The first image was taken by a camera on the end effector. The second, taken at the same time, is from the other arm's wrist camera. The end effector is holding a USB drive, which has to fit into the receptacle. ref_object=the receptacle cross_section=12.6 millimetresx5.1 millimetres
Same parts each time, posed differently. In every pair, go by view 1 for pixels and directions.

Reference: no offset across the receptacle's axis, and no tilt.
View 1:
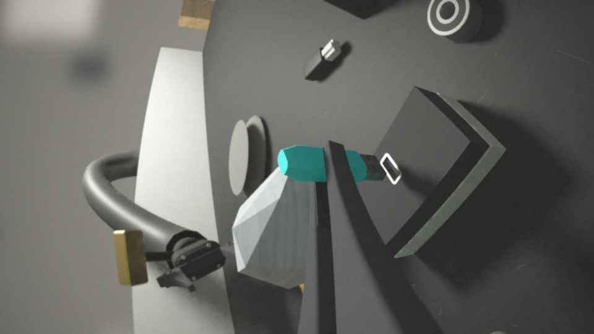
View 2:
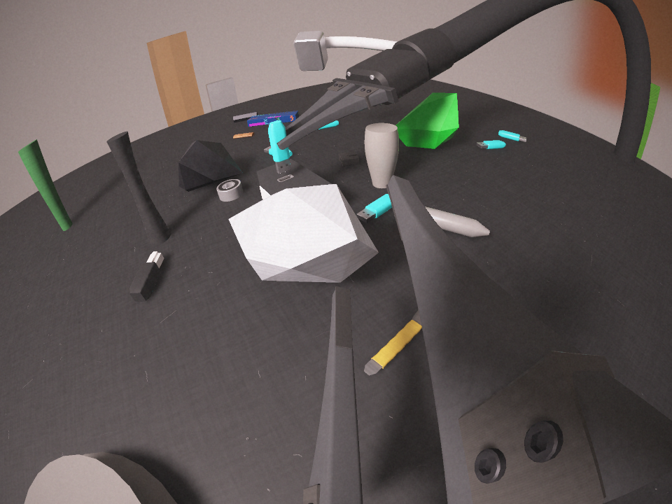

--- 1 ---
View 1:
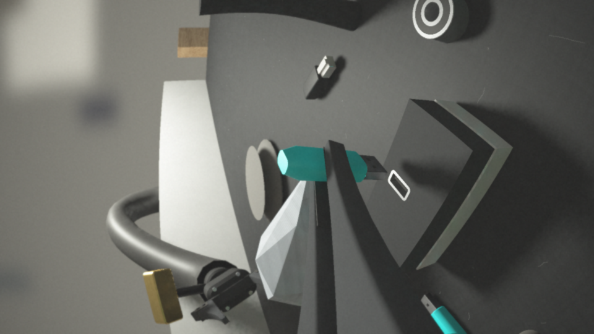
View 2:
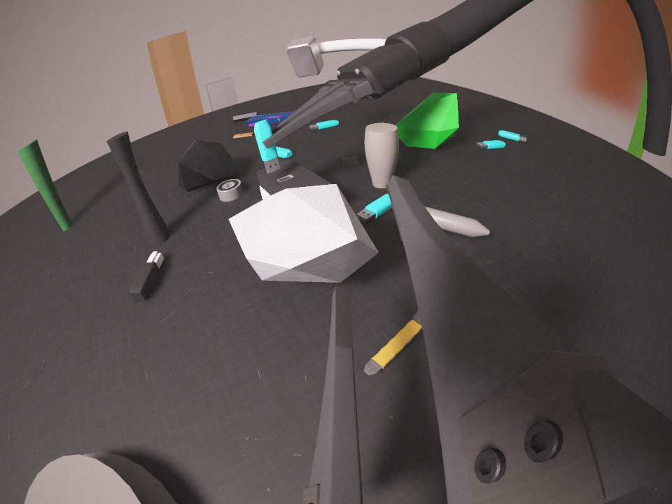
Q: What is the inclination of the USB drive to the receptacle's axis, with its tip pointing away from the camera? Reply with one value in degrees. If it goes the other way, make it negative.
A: 5
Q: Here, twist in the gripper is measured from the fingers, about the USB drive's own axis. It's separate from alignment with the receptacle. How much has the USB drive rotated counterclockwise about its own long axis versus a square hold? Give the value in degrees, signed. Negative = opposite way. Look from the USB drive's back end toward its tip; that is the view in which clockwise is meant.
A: 5
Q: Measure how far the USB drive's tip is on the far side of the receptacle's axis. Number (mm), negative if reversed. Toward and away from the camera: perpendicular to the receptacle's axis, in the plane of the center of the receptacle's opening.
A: 2.1
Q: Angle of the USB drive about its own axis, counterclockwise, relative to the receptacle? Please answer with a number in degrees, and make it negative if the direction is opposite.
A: 0
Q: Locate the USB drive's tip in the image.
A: (378, 167)
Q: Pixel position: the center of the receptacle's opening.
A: (398, 185)
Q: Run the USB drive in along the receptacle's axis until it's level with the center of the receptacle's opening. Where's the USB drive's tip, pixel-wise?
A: (393, 166)

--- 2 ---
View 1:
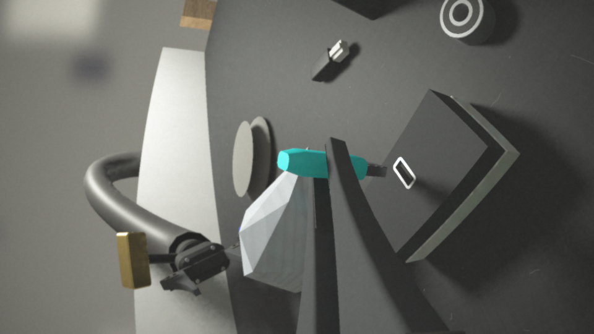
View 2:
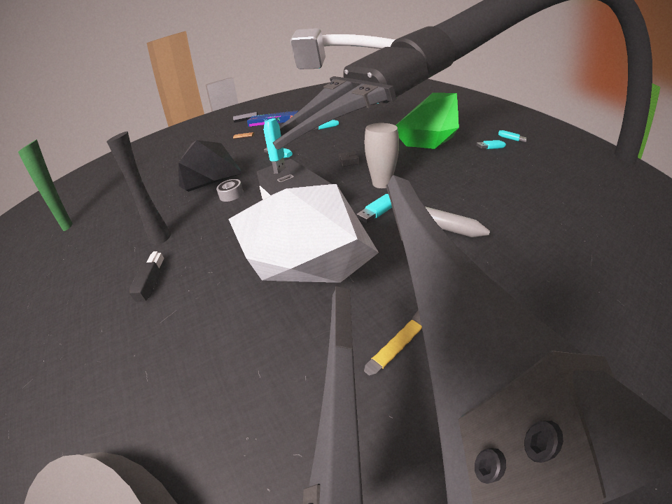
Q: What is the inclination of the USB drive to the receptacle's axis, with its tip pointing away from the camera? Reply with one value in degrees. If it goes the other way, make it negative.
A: 1
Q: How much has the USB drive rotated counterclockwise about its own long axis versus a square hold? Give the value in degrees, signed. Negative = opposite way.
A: 31
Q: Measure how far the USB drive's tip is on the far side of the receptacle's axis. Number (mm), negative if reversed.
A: 6.2
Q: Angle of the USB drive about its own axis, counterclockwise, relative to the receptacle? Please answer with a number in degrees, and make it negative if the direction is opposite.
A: 31
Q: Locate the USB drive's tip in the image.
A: (377, 169)
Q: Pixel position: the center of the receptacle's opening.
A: (404, 172)
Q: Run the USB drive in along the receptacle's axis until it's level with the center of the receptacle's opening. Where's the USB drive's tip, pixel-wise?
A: (394, 170)
